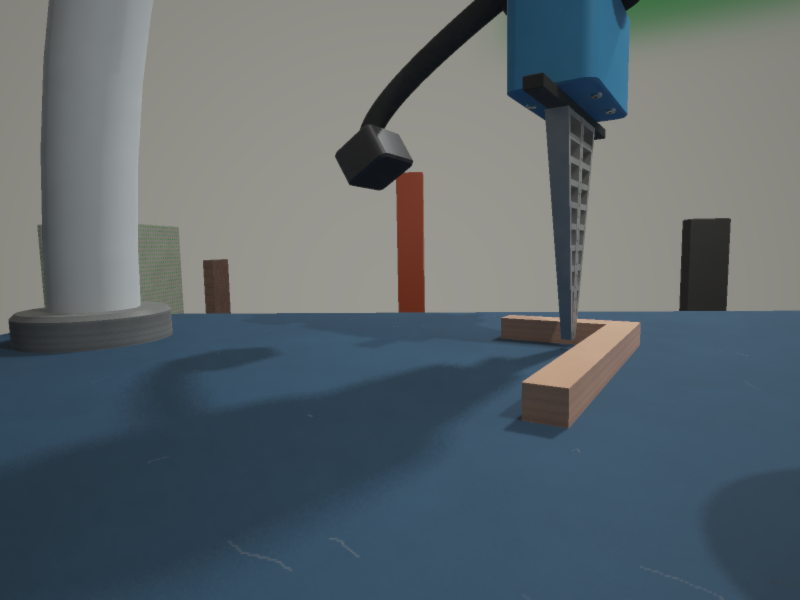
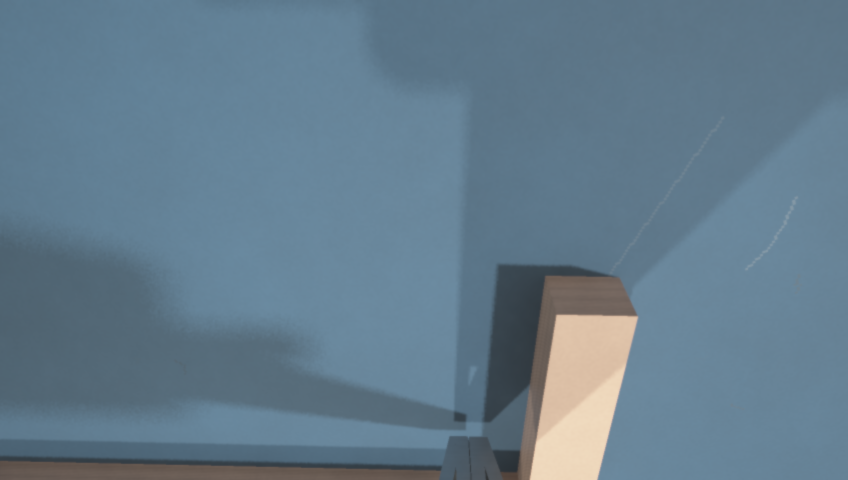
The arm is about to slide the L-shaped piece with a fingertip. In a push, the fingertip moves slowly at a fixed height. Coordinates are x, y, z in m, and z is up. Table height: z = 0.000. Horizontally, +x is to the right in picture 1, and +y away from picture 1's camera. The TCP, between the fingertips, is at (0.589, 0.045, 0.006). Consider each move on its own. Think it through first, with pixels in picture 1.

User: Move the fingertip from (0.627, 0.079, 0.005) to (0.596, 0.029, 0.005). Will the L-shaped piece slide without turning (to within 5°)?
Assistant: Center of mass: (582, 348)
Path: (613, 327) to (591, 344)
The line of the push goes through the center of mass.
That leaves almost no lever to turn it.
Answer: Yes

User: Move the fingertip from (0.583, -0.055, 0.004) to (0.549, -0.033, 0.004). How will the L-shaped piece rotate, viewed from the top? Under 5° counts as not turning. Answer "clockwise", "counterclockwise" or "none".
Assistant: Center of mass: (582, 348)
Path: (645, 394) to (530, 379)
Looking along the push, its line passes 0.060 m left of the center of mass.
Pushing on the left turns it clockwise.
Answer: clockwise
